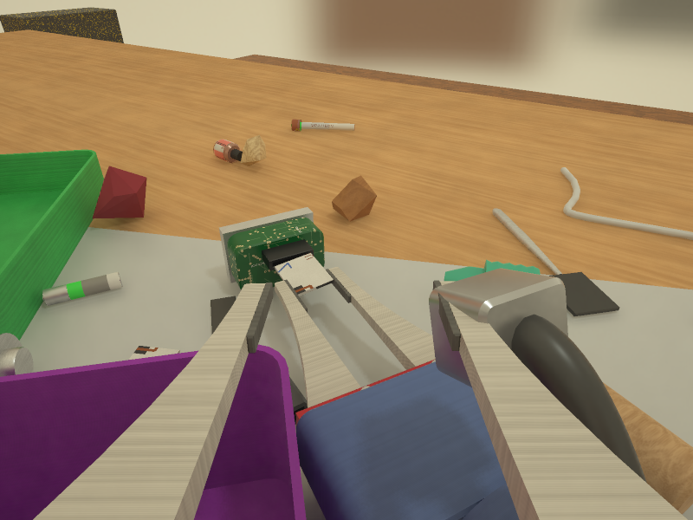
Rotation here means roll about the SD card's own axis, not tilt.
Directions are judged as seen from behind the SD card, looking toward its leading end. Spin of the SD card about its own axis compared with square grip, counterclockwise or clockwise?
Counterclockwise
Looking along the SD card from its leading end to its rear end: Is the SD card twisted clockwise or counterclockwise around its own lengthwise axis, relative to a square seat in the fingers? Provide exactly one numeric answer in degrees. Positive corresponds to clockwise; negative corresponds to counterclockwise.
9
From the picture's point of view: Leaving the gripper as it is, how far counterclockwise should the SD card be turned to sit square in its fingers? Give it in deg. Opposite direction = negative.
-9
